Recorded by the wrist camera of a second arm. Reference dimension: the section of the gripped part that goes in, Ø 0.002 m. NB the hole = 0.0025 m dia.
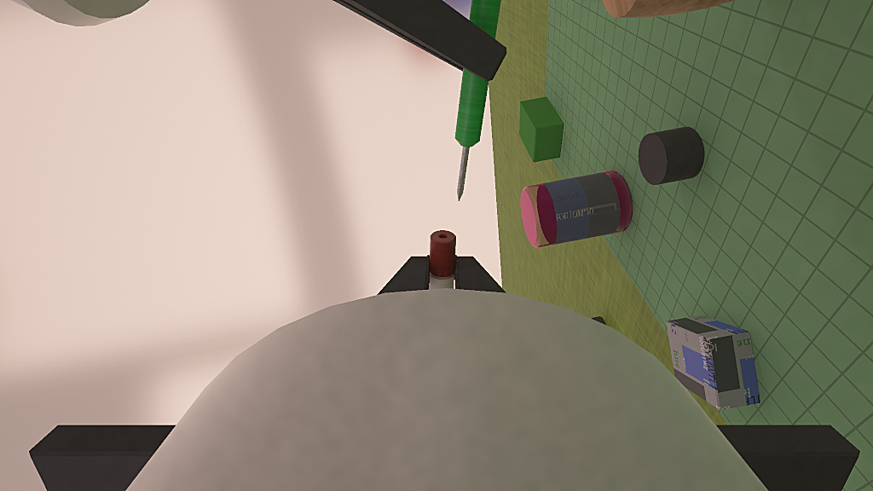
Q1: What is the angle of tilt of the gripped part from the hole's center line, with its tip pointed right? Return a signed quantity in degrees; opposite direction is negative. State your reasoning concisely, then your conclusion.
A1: Tip at (458, 201)
50 mm back along its center line: (483, 22)
If it were straight, that would be at (467, 21)
The difference has a component of 15.8 px right
At about 3.92 px/mm, that's 15.8 / 3.92 = 4.0 mm
Its rear end leans asin(4.0 / 50) = 5° that way, so its tip points left
So: -5
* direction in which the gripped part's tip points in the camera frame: [-0.10, 0.87, 0.49]
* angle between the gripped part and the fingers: 67°
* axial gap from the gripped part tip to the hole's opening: 12.4 mm
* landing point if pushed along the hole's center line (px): (457, 235)
